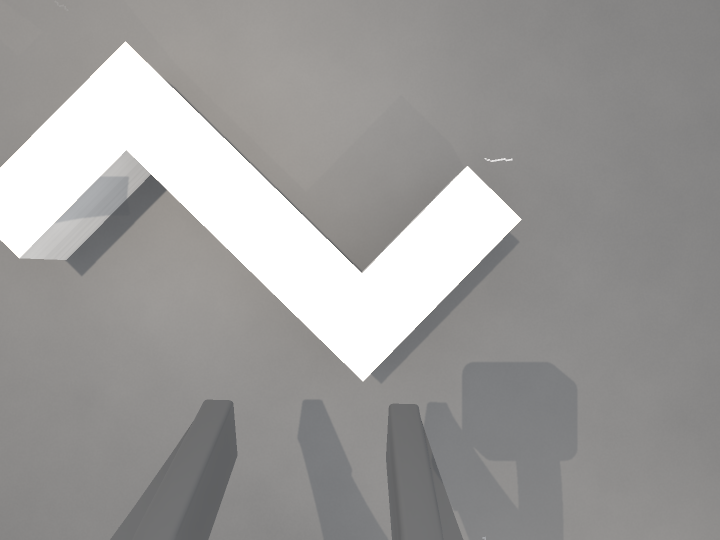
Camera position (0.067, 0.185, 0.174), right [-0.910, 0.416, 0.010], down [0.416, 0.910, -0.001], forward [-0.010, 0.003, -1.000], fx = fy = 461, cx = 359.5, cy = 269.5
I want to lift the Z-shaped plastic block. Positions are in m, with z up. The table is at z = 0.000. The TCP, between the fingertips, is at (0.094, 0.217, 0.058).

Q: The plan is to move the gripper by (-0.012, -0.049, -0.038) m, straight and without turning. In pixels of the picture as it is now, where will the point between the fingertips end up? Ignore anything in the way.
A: (294, 242)

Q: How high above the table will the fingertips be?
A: 0.020 m

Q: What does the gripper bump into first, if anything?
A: The Z-shaped plastic block
